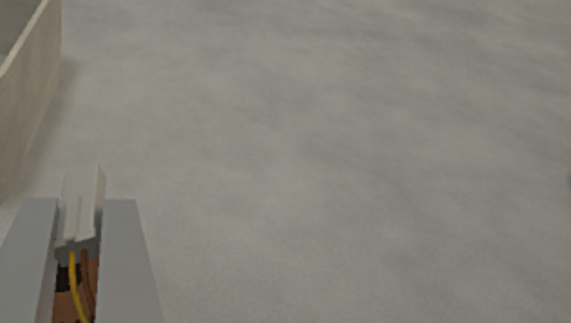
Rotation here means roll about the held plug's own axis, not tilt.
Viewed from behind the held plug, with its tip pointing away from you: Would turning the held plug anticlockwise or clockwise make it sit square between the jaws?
Clockwise
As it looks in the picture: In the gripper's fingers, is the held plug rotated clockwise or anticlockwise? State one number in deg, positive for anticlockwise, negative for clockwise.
25
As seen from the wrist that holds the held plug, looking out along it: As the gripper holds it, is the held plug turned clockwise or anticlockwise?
Anticlockwise
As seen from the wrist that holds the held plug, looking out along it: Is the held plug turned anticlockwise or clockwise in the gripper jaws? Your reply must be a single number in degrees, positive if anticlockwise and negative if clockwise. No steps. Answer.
25
